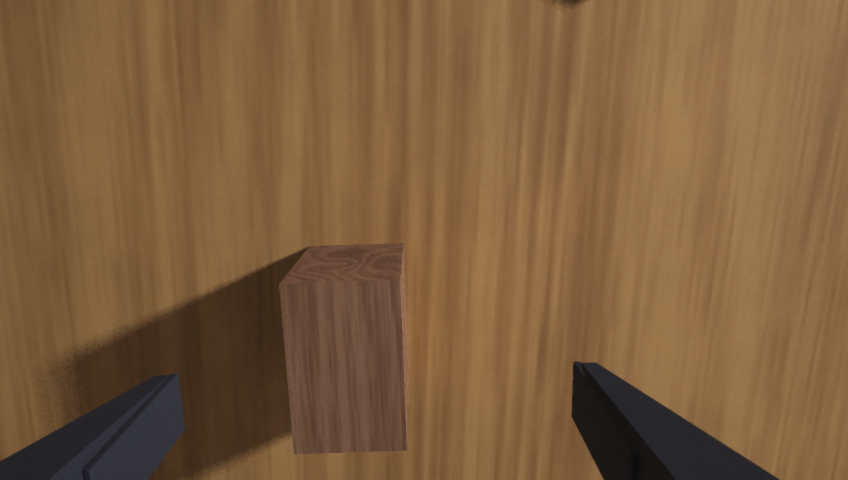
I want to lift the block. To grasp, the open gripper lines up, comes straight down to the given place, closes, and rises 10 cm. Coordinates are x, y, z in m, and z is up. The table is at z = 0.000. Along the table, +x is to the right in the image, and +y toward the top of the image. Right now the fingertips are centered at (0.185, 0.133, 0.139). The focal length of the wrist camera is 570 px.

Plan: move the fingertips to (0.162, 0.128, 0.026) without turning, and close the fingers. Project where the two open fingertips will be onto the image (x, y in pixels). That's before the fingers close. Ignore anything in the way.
(237, 278) and (442, 272)

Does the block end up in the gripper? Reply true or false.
true
